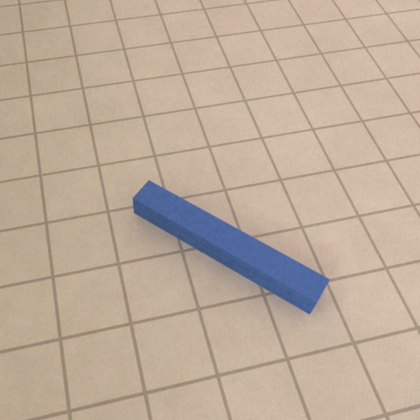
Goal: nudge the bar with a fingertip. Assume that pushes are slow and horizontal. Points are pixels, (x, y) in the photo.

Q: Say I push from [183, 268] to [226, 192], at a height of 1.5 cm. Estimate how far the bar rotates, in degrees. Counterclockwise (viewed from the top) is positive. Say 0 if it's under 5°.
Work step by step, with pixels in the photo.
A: In the photo, it goes mostly up.
The center of mass is at [225, 244].
The push's line passes left of the center of mass.
Pushing up, left of the center of mass, turns it clockwise.
Answer: -38
